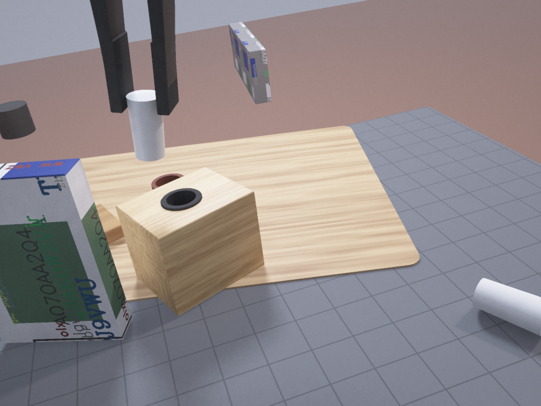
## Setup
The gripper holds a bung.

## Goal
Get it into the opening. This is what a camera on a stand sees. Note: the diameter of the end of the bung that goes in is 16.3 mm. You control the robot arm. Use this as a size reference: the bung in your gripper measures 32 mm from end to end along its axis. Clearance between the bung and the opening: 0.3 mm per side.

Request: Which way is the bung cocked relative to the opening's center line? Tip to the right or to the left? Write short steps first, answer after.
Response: Tip at [150, 154]
30 mm back along its center line: [144, 100]
If it were straight, that would be at [136, 100]
The difference has a component of 7.5 px to the right
At about 2.06 px/mm, that's 7.5 / 2.06 = 3.6 mm
Its upper end leans asin(3.6 / 30) = 7° that way, so its tip points to the left
Final answer: Left
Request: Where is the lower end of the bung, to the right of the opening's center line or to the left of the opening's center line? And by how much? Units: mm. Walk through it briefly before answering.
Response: Tip at [150, 154], opening at [181, 197]
Gap along the axis ≈ 28.8 mm
Pushed straight in, it lands at [162, 202]
Its miss has a component of 19.3 px to the left
Scale that way ≈ 1.83 px/mm
Offset = 19.3 / 1.83 = 10.5 mm
Final answer: Left, 10.5 mm
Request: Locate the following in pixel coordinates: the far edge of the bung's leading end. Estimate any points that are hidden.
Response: [149, 148]
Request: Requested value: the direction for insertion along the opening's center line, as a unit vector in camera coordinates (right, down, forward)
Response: [0.11, 0.86, 0.51]
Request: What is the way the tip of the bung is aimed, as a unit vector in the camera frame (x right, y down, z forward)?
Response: [-0.02, 0.86, 0.52]
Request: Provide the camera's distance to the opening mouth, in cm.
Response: 28.9 cm
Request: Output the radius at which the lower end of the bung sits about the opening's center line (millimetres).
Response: 10.6 mm
